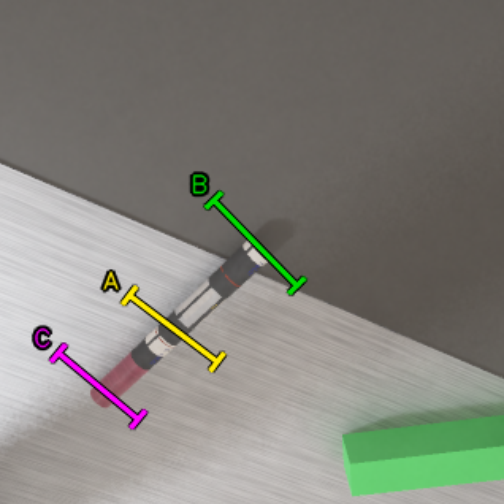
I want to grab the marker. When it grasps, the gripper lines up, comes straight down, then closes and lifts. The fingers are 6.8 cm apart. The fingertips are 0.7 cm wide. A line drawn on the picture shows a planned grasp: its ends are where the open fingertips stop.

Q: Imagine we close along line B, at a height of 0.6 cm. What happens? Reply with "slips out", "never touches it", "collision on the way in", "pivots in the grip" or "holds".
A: holds
